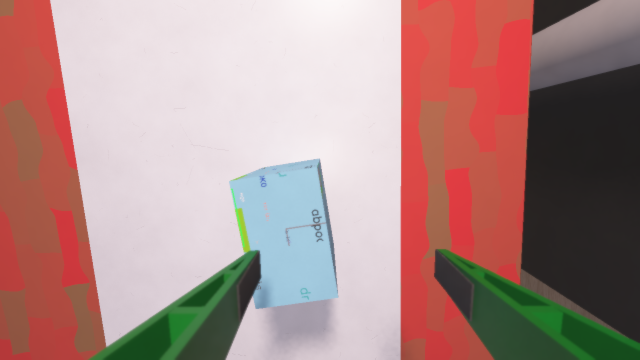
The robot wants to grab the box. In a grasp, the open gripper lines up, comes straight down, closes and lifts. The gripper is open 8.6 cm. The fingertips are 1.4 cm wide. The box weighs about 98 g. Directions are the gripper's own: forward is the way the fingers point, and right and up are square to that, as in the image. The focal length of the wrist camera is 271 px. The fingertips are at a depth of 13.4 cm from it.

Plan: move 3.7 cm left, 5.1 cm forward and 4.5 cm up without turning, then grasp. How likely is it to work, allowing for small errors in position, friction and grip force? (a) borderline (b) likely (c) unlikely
a
